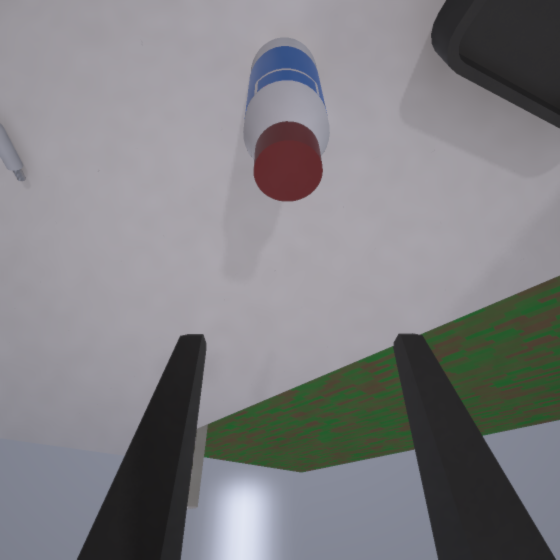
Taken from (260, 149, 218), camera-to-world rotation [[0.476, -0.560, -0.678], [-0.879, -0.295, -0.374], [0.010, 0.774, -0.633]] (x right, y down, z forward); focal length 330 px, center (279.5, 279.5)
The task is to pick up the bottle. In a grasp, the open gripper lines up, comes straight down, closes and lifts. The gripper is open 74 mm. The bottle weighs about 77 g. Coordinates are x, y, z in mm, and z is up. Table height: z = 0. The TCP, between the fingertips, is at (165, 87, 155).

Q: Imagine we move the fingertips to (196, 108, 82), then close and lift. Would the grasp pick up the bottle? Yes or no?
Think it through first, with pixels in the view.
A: Open fingertips: (204, 147) and (373, 148)
Their height above the table: 82 mm
Way in: clear.
The fingers overlap it by 19 mm from their tips.
Width at the pads: 28 mm
Once gripped, the pads press on it about 15° from head-on.
Weight: about 77 g
Center of mass: (285, 111), 1 mm horizontally from the middle of where it's gripped
The pads can hold that.
Answer: Yes
